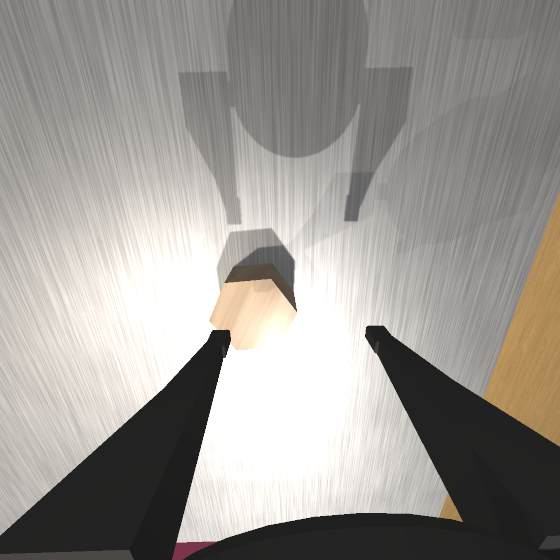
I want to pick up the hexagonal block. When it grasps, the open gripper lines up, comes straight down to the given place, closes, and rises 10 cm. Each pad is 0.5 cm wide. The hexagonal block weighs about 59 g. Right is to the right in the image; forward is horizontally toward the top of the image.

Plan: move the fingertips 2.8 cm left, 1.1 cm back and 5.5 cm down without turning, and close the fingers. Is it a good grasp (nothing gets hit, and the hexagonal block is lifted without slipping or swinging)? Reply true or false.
true
